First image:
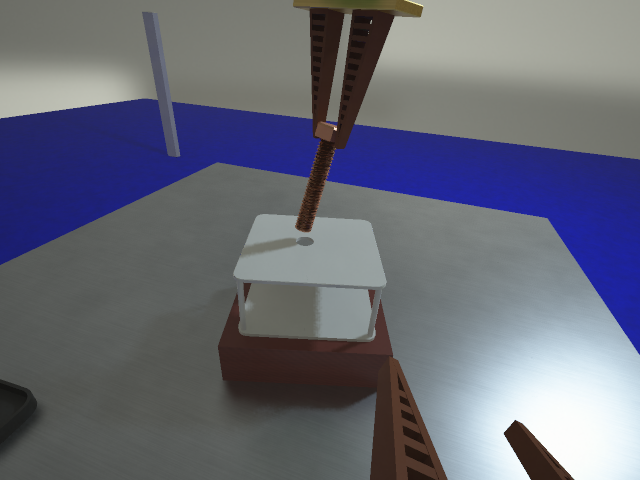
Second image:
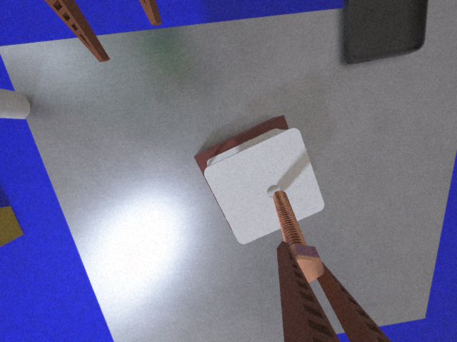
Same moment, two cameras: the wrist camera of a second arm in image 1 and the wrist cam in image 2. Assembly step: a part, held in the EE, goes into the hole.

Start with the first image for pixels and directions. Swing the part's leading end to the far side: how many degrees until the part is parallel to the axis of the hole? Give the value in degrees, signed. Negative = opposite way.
5.6
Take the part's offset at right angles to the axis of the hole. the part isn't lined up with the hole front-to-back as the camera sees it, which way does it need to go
forward, toward the camera
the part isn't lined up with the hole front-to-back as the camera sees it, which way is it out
back, away from the camera
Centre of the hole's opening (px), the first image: (304, 241)
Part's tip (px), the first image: (302, 228)
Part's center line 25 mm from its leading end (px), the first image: (310, 204)
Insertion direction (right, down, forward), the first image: [-0.06, 0.86, 0.51]
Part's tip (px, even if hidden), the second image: (279, 195)
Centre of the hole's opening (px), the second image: (273, 191)
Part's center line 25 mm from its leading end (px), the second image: (283, 208)
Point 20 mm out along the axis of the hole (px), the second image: (279, 197)
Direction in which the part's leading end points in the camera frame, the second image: [0.10, -0.41, 0.91]
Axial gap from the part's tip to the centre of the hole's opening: 11.6 mm
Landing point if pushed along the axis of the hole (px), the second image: (276, 192)
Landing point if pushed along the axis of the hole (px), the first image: (302, 239)
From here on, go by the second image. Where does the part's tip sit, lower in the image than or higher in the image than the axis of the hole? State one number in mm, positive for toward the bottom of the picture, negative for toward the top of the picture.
1.3
